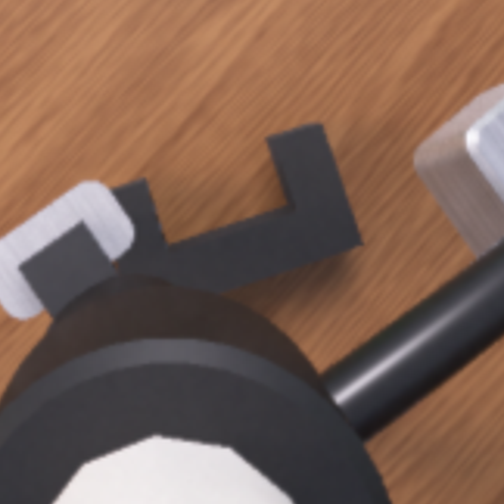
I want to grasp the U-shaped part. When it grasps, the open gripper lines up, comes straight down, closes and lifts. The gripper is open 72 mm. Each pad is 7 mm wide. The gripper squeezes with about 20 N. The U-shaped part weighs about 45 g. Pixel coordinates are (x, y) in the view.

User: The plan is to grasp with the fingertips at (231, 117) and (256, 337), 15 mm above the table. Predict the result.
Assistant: It's held firmly, and lifts cleanly.
